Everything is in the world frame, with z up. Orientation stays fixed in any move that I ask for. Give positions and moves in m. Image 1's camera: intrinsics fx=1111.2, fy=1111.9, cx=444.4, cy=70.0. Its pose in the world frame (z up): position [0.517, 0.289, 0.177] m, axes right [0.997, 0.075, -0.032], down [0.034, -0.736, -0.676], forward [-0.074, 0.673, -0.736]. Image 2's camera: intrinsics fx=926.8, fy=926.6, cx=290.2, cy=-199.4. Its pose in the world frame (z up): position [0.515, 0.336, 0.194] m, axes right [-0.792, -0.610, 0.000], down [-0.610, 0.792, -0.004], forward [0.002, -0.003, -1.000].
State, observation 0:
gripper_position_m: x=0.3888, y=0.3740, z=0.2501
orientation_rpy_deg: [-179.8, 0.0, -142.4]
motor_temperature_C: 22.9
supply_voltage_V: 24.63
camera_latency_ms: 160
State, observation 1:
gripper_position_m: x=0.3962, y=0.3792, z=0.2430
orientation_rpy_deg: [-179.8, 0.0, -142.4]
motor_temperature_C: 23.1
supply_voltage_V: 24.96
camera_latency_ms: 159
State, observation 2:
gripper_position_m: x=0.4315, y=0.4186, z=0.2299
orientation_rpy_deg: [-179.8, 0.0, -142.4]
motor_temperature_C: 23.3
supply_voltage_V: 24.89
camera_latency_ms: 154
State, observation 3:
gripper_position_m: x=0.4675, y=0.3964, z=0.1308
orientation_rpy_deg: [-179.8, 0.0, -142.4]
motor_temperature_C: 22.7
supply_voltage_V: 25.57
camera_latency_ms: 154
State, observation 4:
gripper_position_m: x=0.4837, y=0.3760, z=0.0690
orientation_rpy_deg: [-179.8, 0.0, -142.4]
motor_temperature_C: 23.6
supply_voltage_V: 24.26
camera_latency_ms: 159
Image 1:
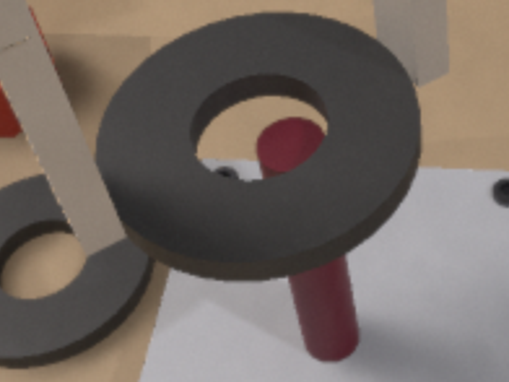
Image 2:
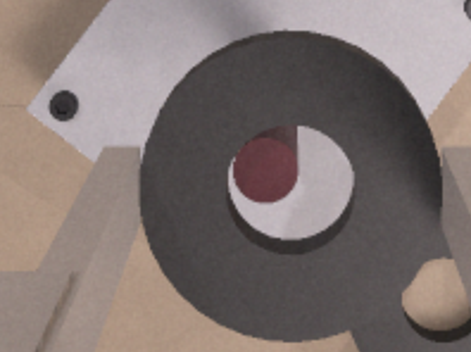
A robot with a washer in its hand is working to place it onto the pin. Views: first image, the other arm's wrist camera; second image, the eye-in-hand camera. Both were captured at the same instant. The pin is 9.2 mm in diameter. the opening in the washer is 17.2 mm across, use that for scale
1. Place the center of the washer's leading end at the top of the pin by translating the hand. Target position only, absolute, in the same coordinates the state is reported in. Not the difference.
x=0.4865, y=0.3780, z=0.0673

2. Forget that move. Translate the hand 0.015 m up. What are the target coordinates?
x=0.4837, y=0.3760, z=0.0840
